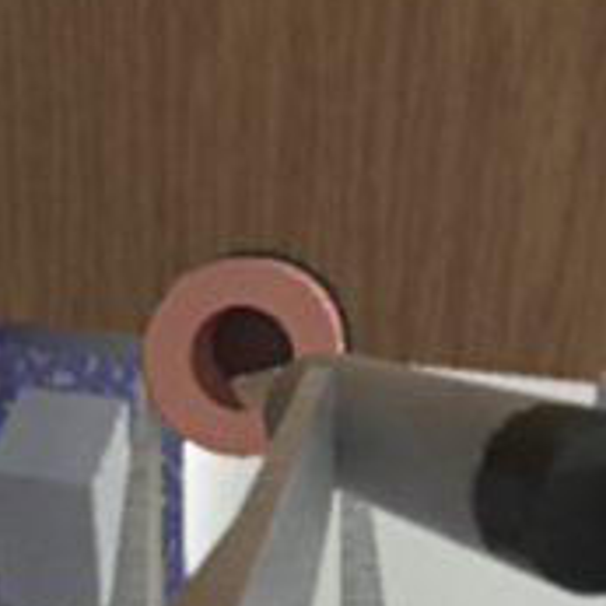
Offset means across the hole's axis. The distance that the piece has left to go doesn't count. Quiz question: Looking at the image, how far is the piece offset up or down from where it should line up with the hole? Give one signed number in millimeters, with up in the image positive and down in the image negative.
-3 mm
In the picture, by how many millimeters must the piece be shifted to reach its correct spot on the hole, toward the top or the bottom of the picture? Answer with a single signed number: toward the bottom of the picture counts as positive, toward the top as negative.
-3 mm
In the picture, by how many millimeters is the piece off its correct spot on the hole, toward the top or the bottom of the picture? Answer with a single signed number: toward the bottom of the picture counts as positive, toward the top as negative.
+3 mm
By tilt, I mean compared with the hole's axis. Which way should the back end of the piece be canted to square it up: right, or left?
It should be canted left.
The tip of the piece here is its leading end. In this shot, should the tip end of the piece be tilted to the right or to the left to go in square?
It should be tilted to the right.
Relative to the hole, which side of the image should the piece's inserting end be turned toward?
Right
